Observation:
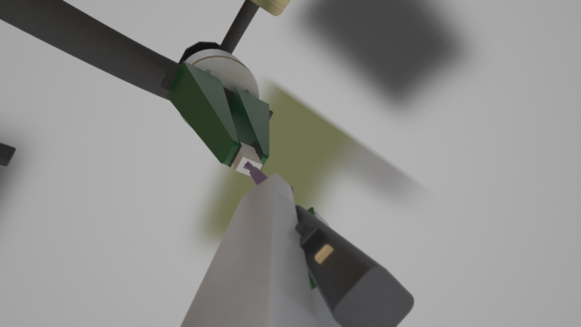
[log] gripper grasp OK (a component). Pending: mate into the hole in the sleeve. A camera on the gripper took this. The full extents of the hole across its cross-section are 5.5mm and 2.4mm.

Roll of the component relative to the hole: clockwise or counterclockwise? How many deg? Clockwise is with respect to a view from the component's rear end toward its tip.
20° clockwise

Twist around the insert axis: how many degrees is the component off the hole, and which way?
20°, clockwise

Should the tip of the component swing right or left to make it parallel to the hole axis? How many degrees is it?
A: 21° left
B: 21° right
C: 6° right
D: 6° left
C

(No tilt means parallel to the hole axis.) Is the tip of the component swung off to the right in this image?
No.

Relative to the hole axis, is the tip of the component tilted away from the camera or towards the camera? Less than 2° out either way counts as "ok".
Away

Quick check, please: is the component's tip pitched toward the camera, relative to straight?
No

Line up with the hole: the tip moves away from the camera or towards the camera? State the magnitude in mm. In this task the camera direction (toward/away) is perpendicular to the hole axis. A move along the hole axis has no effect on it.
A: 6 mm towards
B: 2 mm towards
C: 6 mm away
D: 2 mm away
C

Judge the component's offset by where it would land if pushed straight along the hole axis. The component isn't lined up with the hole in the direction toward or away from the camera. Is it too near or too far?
Too near
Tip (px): [250, 166]
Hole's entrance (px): [249, 167]
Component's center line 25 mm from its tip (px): [266, 184]
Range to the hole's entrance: 16.1 cm
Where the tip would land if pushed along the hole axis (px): [246, 156]
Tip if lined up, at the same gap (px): [253, 177]
